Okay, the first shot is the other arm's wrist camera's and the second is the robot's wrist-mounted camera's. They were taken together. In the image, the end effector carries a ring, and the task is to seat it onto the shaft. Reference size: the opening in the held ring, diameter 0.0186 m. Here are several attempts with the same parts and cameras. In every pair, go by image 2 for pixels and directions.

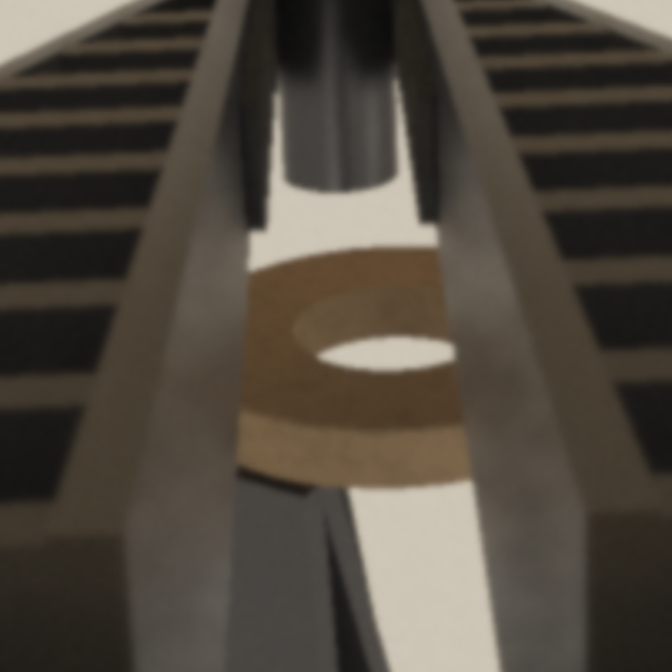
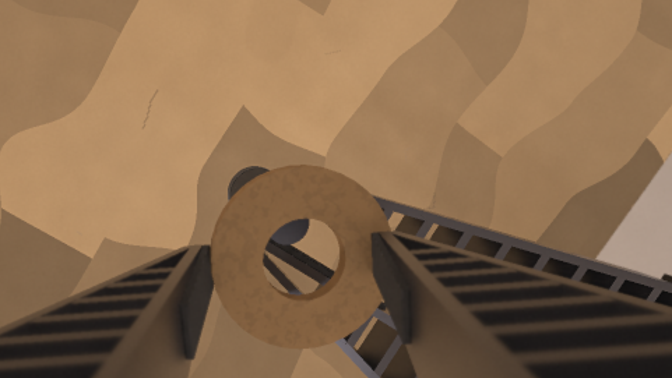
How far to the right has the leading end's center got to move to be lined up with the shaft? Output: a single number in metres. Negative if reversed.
-0.0004
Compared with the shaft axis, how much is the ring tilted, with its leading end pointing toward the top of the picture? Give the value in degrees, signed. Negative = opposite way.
0
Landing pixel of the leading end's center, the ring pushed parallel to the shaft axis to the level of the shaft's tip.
[289, 244]
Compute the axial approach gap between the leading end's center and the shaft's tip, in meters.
0.0141 m

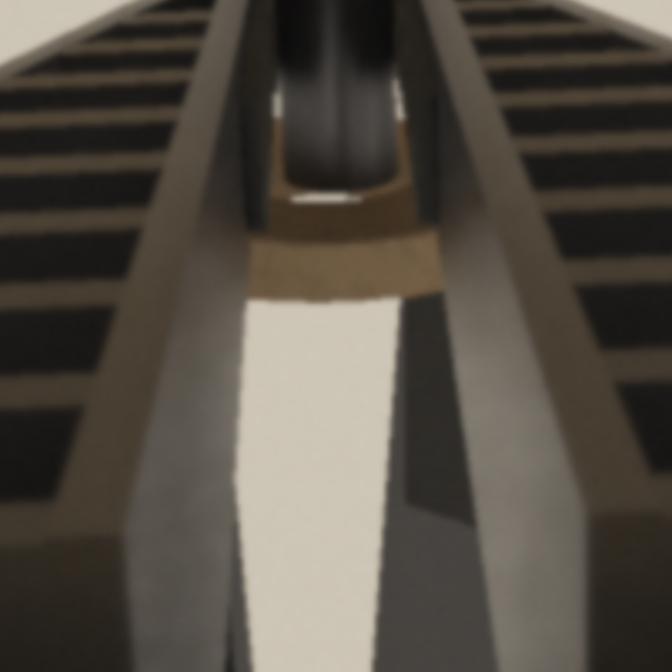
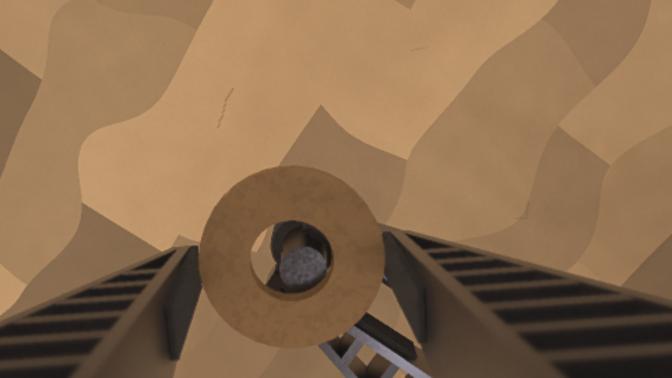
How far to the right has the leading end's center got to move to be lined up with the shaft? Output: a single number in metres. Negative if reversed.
0.0029
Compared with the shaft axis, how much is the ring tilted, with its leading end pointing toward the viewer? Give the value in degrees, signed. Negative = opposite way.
0
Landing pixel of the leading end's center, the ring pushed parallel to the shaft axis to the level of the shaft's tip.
[291, 253]
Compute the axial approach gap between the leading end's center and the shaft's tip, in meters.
0.0011 m

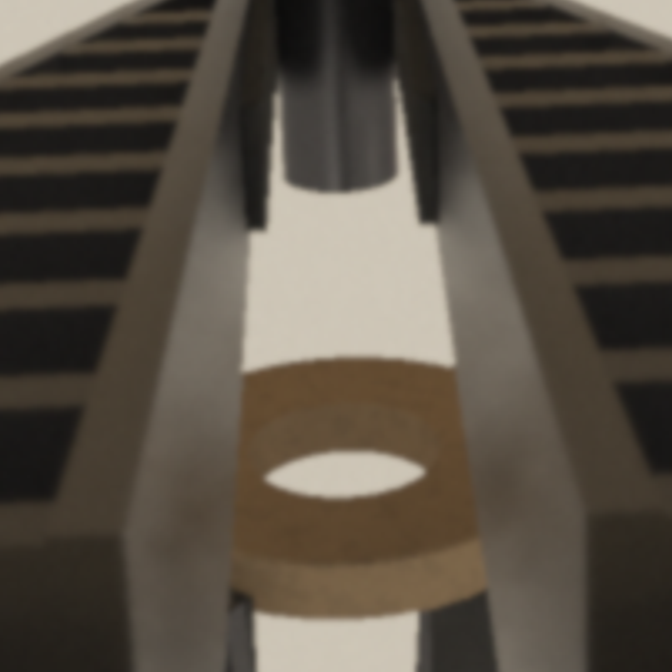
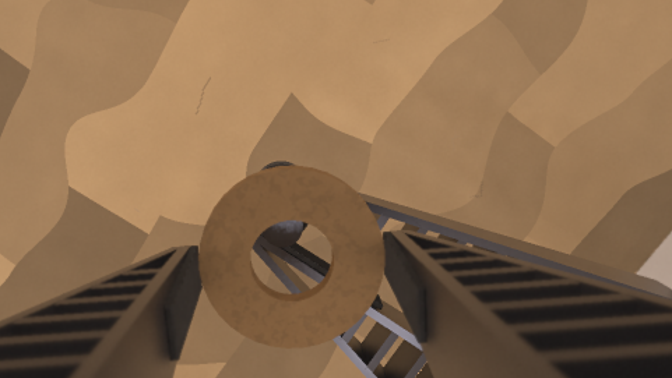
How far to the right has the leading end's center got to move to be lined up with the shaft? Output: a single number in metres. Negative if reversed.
-0.0019
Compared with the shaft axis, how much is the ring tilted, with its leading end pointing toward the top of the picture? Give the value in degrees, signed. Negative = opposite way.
0
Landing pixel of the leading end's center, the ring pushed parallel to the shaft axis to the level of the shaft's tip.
[289, 228]
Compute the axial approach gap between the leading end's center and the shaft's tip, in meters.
0.0271 m

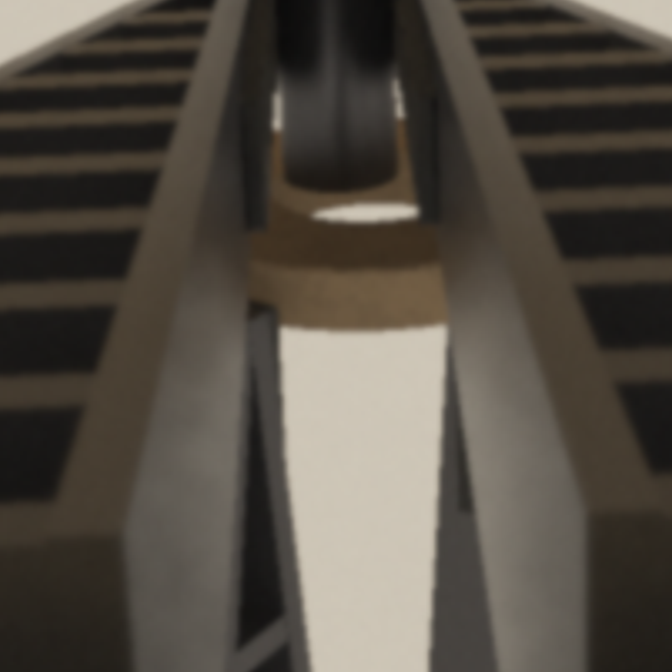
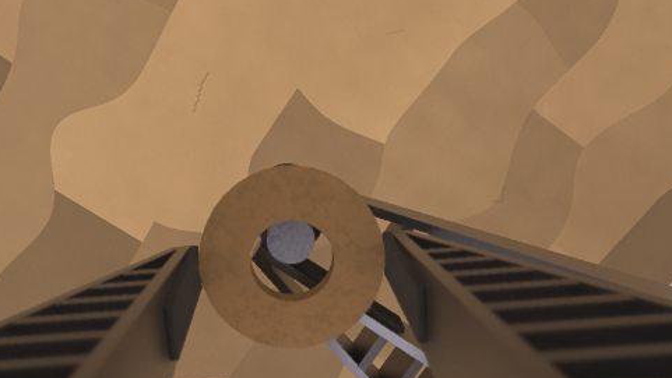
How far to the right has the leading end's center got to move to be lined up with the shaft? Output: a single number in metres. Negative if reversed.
-0.0001
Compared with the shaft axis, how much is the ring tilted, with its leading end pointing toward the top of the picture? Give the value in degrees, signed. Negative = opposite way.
0
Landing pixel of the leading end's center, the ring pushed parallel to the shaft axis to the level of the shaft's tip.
[291, 254]
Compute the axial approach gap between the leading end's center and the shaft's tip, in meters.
0.0005 m

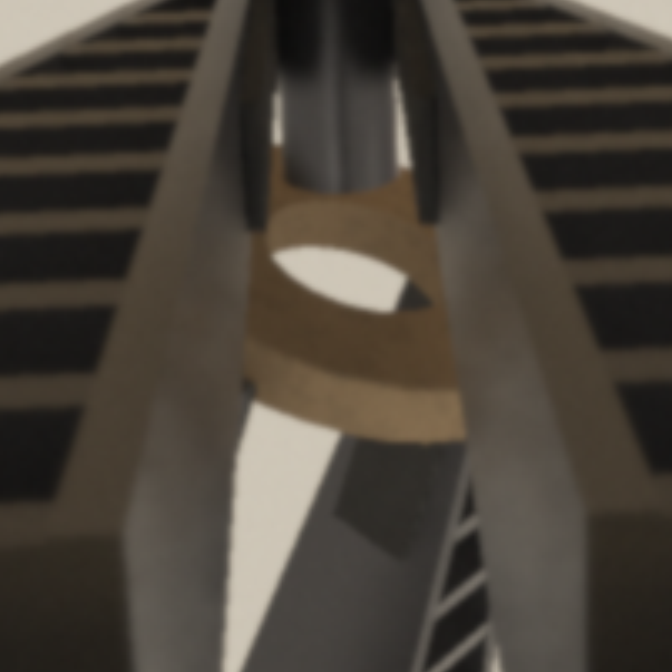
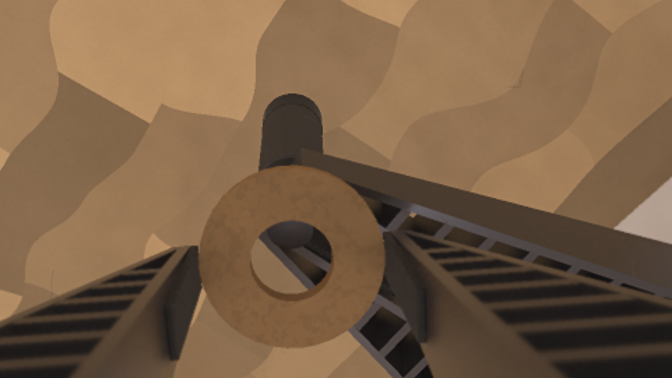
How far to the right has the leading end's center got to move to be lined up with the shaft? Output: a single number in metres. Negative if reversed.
-0.0005
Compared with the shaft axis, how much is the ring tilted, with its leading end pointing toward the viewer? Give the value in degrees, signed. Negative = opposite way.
-19
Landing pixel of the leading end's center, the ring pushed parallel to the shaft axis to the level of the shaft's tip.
[291, 237]
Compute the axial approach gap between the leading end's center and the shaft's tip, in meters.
0.0074 m

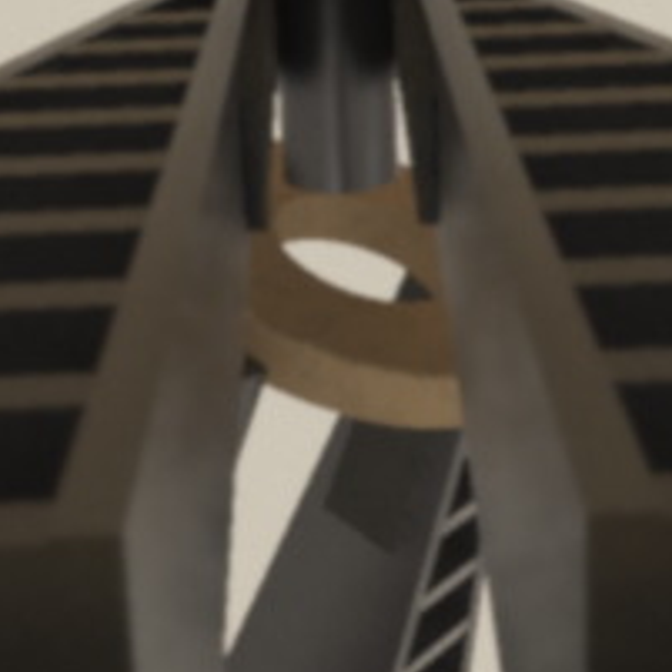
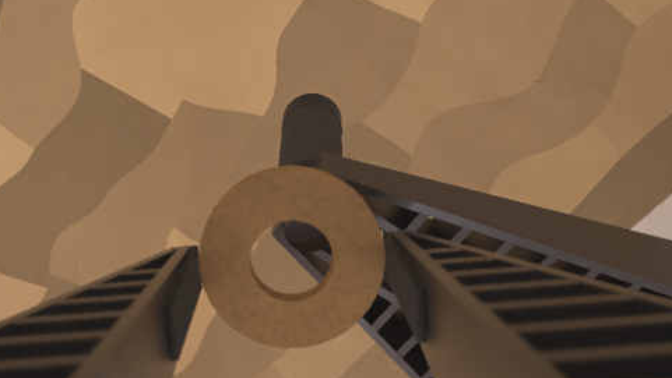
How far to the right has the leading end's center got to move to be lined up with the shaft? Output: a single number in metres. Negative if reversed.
0.0036
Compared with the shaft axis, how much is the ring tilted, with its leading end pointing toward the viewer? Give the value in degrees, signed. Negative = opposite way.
-20
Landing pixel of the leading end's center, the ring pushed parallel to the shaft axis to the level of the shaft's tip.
[292, 234]
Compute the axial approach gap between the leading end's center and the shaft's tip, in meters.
0.0084 m
